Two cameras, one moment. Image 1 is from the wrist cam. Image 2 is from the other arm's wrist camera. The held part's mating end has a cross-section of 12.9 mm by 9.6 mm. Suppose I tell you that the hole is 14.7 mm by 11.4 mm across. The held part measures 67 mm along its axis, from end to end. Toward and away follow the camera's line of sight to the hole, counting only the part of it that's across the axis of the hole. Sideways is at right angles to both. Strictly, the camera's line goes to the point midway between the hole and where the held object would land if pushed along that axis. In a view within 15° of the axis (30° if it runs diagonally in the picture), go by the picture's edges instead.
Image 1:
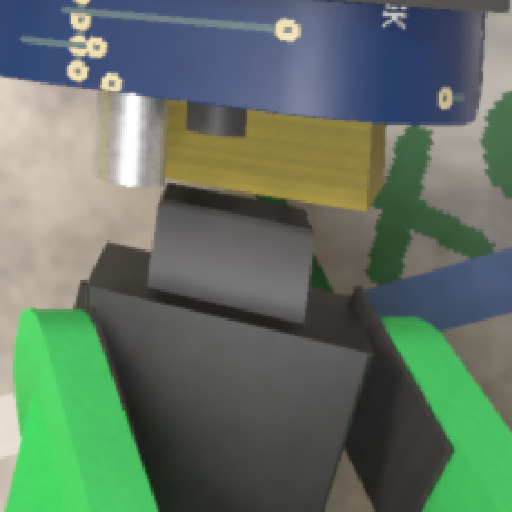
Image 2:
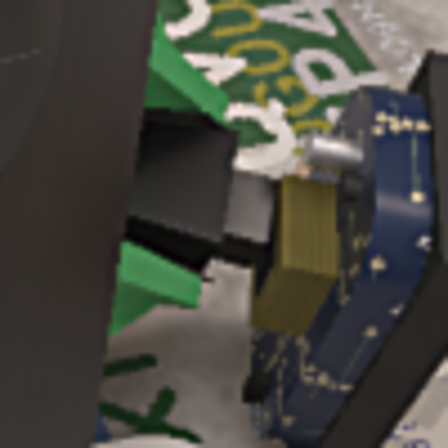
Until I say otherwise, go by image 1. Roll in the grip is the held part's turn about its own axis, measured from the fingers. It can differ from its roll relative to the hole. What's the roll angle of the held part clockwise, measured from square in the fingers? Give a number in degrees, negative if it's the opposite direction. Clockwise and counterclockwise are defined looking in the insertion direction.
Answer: -24
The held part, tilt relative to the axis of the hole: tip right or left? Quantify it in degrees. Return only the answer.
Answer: Right, 4 degrees
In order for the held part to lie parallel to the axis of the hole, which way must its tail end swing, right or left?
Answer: Right
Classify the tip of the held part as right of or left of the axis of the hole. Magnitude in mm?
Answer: Left, 1.5 mm
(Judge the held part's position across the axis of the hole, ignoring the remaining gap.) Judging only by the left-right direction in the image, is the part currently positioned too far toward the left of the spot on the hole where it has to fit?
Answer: Yes
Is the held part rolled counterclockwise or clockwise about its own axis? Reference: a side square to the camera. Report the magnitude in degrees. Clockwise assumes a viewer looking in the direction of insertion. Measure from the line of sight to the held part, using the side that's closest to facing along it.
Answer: Clockwise, 1 degree
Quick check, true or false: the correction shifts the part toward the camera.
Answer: False
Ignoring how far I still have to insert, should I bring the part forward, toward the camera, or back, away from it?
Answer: I should bring it back.
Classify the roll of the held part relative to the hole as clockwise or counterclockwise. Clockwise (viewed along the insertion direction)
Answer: Clockwise
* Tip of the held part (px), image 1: [235, 204]
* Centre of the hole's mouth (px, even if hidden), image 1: [254, 178]
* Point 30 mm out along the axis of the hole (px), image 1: [236, 491]
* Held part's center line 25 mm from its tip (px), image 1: [200, 469]
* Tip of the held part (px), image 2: [264, 224]
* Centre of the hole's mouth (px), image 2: [265, 249]
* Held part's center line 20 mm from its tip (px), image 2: [147, 194]
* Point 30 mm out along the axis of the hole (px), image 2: [91, 212]
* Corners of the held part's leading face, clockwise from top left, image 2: [277, 180], [268, 242], [251, 268], [261, 207]
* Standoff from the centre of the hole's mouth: 1.8 mm
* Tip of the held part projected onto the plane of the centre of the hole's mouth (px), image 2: [275, 226]
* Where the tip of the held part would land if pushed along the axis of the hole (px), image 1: [236, 184]
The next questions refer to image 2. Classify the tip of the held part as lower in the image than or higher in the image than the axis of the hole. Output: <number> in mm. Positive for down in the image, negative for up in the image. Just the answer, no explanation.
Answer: -4.1
